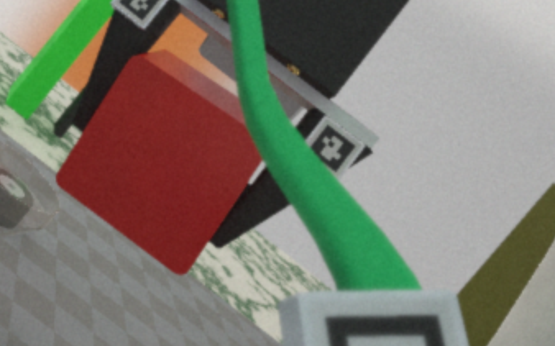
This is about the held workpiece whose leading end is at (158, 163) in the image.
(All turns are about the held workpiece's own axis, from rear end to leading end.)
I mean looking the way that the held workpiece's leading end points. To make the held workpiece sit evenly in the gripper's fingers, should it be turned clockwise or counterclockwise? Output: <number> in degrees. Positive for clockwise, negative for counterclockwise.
-5
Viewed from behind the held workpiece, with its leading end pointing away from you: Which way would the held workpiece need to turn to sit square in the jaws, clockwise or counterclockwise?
Counterclockwise
